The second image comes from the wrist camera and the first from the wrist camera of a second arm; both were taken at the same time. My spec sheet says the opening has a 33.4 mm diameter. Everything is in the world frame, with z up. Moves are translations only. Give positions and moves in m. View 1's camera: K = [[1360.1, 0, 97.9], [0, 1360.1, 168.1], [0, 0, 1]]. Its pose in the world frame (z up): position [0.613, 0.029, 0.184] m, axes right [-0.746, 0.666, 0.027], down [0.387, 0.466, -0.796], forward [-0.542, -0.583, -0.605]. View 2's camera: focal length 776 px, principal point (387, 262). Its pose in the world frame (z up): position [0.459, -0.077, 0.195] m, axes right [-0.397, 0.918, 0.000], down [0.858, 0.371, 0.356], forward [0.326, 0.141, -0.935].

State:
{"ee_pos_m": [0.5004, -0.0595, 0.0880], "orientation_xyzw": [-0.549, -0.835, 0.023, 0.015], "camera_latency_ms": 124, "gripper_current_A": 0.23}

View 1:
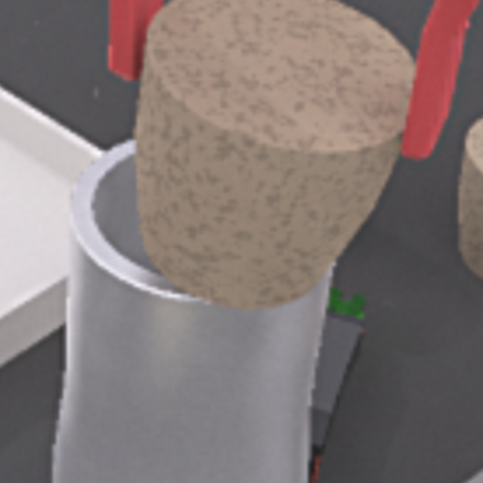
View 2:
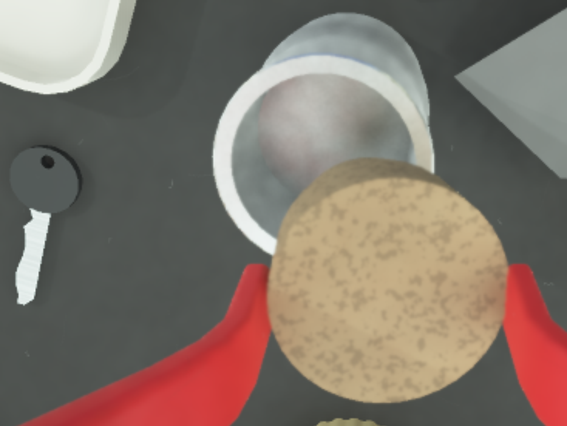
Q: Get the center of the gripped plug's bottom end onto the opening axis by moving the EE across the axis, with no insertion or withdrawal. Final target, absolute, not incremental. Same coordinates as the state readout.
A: [0.4942, -0.0708, 0.0880]

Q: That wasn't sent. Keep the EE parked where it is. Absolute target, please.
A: [0.5004, -0.0595, 0.0880]
